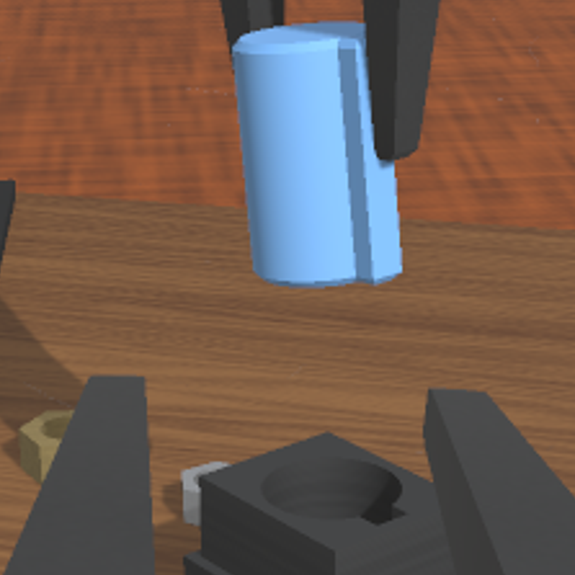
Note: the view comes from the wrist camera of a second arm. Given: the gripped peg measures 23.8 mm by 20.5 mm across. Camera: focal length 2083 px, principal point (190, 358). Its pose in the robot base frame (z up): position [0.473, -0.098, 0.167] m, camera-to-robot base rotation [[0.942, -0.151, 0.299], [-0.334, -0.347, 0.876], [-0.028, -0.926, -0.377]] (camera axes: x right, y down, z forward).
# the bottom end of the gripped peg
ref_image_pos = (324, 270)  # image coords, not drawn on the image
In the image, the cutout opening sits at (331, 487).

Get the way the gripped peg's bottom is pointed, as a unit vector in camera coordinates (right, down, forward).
[0.10, 0.95, 0.29]
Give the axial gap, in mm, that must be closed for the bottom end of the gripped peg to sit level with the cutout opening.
36.0 mm
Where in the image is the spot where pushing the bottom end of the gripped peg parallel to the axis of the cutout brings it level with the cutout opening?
(325, 495)
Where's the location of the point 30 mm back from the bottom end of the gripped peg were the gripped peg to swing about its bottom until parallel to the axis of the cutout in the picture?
(323, 66)
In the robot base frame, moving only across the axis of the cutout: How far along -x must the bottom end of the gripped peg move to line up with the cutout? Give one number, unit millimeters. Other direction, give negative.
-1.9
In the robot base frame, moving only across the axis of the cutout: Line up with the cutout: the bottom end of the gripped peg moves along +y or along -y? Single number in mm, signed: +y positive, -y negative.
+2.2
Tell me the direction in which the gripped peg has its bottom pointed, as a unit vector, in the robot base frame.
[0.04, -0.11, -0.99]
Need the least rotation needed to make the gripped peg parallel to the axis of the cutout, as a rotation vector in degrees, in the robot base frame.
[7, 2, 0]
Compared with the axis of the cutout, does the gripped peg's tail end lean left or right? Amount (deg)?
left, 4°
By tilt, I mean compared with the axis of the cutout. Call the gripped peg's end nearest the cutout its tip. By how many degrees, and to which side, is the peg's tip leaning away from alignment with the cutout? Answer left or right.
4 degrees, right
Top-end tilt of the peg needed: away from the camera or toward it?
The top end needs tilting 5° toward the camera.
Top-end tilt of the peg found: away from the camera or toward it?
The top end is tilted 5° away from the camera.
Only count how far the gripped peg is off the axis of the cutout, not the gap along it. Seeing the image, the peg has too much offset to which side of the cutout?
The left
